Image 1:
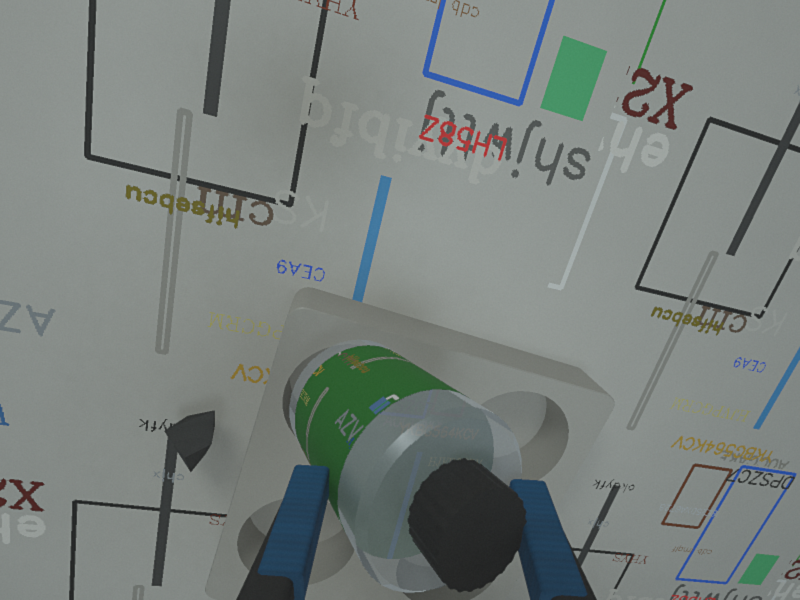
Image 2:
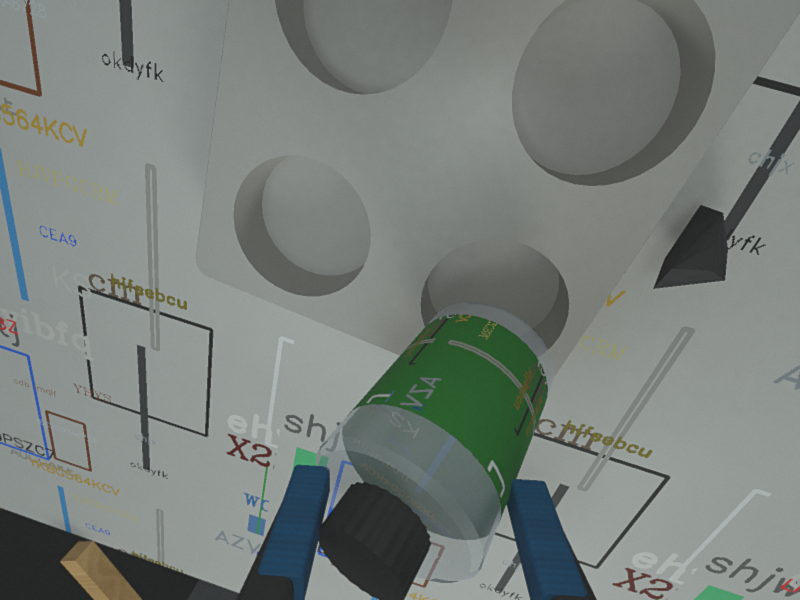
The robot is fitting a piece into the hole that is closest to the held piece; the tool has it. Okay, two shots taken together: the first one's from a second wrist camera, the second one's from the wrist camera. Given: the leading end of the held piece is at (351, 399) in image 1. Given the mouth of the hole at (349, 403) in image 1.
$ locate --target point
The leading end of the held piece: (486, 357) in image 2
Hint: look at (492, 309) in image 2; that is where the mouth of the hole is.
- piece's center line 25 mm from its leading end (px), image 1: (378, 428)
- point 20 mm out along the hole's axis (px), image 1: (349, 433)
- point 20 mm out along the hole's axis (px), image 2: (493, 335)
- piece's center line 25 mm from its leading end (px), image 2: (457, 404)
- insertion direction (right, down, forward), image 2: [0.18, -0.42, 0.89]
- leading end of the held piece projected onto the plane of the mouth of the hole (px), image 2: (486, 335)
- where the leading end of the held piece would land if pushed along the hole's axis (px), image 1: (350, 378)

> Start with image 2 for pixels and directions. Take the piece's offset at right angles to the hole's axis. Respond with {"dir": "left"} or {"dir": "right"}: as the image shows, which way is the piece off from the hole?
{"dir": "left"}

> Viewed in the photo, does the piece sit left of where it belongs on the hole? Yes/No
Yes

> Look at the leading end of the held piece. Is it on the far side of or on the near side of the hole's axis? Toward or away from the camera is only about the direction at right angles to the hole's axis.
far side

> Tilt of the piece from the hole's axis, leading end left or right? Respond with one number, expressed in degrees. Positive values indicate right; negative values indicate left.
21

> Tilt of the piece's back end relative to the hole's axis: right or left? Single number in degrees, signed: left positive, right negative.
21

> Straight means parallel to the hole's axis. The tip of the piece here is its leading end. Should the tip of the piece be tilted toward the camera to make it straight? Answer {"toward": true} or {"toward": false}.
{"toward": false}

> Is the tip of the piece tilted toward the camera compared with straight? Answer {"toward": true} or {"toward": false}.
{"toward": true}

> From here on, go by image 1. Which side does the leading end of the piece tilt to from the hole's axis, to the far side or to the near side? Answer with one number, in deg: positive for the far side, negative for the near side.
8
